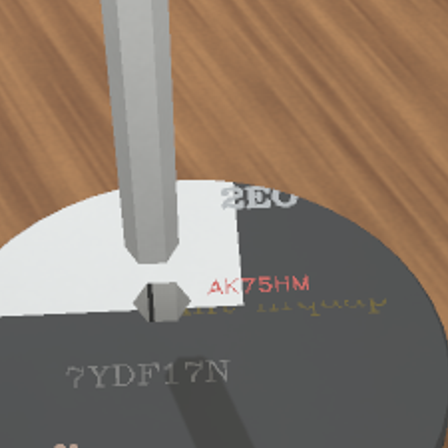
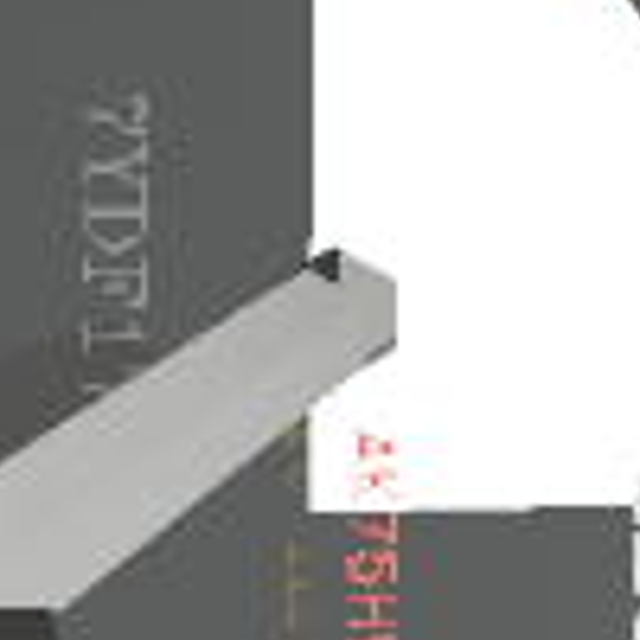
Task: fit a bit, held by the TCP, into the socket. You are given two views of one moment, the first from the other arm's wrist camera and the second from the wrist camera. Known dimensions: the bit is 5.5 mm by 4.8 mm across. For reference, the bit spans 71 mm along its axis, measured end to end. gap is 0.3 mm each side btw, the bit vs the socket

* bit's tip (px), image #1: (152, 247)
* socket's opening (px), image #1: (161, 301)
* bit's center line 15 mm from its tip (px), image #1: (144, 142)
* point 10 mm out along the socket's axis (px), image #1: (157, 235)
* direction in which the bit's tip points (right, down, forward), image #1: [0.01, 0.52, 0.85]
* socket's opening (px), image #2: (334, 315)
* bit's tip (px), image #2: (309, 333)
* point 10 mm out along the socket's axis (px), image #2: (290, 358)
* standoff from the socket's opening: 7.9 mm
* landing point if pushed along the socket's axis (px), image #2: (343, 300)
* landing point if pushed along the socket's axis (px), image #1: (155, 299)
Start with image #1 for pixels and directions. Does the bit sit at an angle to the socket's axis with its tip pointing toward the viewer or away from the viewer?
away
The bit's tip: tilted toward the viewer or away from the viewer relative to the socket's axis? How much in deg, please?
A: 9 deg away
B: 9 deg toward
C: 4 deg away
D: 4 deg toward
C
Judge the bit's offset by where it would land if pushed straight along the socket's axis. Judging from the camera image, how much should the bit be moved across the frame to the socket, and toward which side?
0.7 mm toward the right
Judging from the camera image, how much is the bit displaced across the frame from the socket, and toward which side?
0.7 mm toward the left
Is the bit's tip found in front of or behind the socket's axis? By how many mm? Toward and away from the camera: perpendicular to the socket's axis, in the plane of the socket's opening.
behind, 0.4 mm
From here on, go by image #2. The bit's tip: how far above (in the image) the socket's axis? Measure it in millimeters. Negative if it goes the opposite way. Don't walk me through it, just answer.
+0.7
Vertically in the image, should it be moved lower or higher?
Lower
